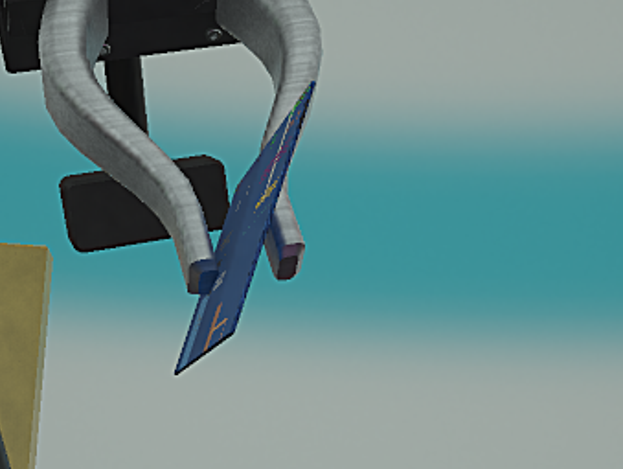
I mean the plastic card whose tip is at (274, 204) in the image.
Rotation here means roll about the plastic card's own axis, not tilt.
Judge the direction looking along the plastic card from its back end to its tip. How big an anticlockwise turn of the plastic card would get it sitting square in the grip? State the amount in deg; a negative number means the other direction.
-30
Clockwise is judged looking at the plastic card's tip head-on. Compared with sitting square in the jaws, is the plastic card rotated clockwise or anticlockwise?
clockwise
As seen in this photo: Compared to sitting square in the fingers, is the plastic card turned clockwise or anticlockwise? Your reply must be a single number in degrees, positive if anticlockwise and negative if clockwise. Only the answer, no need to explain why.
-30
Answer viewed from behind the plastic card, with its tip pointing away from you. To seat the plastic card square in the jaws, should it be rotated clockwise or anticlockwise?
clockwise
